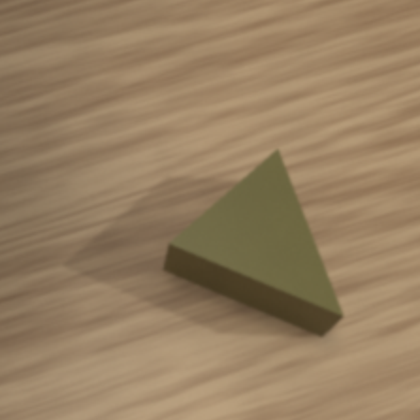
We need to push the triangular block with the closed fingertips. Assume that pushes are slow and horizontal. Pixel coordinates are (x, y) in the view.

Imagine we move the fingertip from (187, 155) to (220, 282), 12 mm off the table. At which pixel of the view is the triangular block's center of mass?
(255, 248)

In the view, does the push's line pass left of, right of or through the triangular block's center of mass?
Left of it

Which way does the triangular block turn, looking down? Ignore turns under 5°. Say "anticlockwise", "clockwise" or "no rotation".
anticlockwise
